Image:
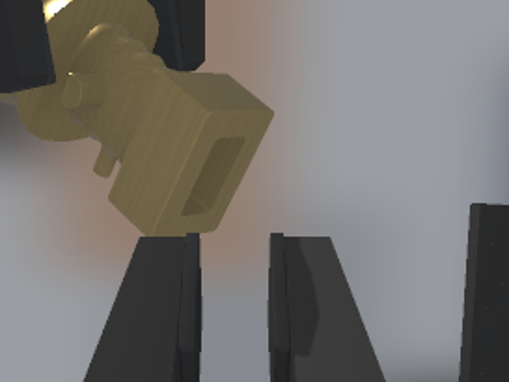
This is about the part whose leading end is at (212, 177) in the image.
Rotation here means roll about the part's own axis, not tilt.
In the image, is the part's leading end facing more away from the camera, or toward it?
Toward

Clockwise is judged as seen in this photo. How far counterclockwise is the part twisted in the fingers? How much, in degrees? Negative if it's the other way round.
-6

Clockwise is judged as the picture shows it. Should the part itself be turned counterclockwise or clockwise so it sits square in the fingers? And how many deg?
Counterclockwise, 6 deg
